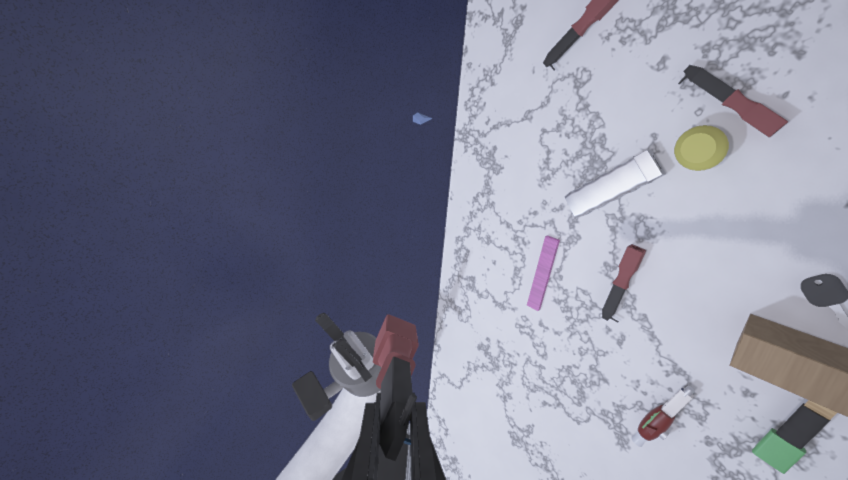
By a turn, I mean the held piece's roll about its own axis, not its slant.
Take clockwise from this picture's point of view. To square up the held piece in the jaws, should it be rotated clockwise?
no
